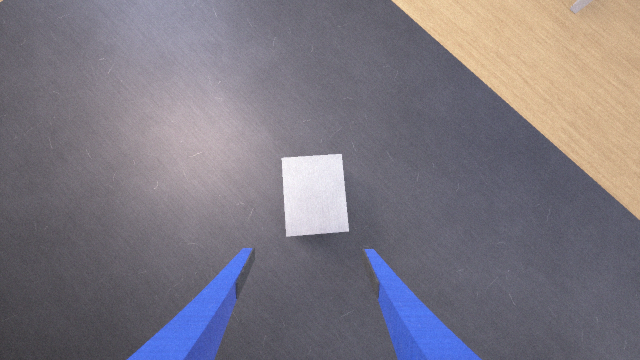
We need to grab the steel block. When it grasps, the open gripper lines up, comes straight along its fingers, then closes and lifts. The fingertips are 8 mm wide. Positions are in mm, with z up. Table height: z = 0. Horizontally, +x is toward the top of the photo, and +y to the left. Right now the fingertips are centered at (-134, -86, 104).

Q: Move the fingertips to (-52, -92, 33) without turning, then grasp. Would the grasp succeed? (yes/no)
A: no
